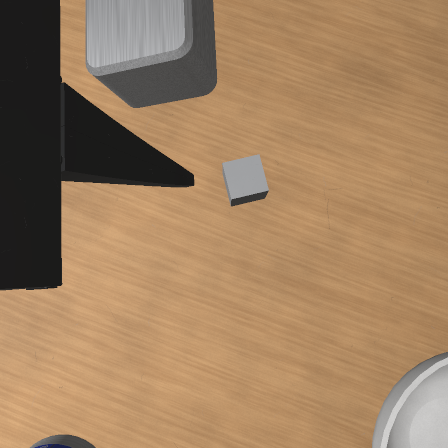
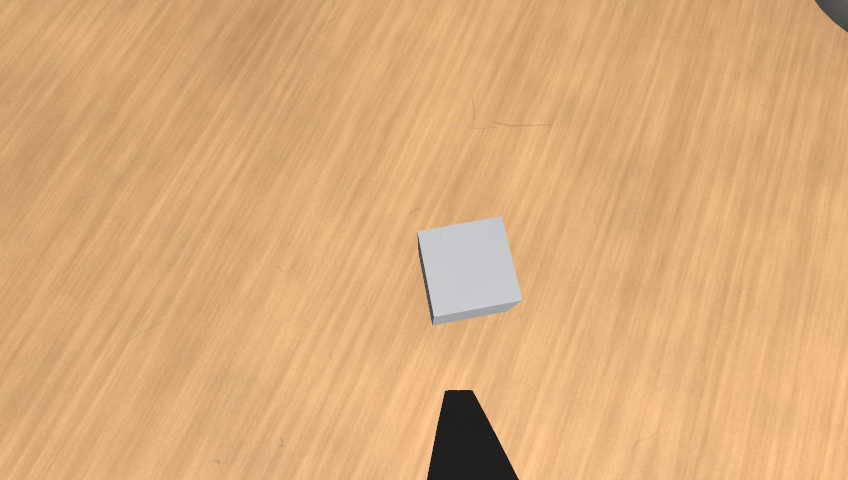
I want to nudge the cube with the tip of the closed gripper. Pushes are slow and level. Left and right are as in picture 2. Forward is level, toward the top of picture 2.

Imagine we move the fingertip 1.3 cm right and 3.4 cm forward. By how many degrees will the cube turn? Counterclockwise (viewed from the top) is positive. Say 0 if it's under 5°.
26

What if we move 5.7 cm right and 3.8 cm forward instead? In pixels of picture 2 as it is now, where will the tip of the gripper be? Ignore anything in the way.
(639, 270)

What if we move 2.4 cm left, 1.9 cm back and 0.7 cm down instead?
(376, 466)

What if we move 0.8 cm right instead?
(486, 399)
